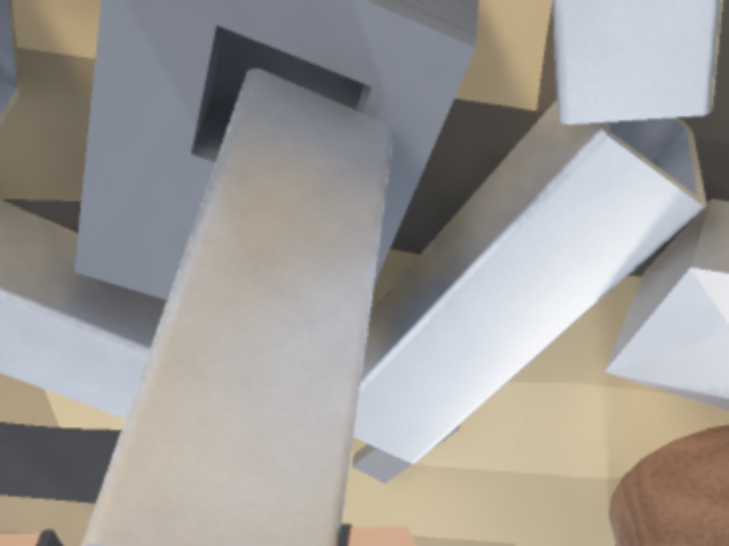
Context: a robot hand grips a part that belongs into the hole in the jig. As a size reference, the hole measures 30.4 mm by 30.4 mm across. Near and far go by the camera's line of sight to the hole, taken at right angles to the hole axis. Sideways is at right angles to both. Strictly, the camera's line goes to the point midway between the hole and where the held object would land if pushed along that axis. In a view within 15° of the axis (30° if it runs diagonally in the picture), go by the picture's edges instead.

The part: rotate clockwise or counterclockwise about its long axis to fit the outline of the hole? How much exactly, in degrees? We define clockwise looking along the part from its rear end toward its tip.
Counterclockwise, 2°
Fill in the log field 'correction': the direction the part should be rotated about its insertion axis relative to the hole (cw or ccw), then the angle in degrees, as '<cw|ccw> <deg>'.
ccw 2
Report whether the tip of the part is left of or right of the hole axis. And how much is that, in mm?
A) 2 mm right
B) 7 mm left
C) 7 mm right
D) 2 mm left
C
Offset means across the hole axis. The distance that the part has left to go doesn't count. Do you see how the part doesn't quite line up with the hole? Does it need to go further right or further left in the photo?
It needs to go further left.
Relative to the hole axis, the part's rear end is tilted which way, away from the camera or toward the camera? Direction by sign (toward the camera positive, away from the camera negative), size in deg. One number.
3
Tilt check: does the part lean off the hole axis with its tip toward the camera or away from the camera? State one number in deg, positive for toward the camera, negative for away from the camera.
-3
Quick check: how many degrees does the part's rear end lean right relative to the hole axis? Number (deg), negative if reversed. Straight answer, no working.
0
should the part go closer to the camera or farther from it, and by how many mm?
closer to the camera, 4 mm
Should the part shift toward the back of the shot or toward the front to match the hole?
Toward the front
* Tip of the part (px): (303, 159)
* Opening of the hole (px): (278, 121)
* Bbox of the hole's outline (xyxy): [190, 24, 372, 203]
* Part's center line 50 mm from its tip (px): (264, 318)
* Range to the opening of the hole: 21.2 cm
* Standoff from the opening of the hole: 4 mm
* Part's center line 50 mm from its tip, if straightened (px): (261, 328)
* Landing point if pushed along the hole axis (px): (306, 147)
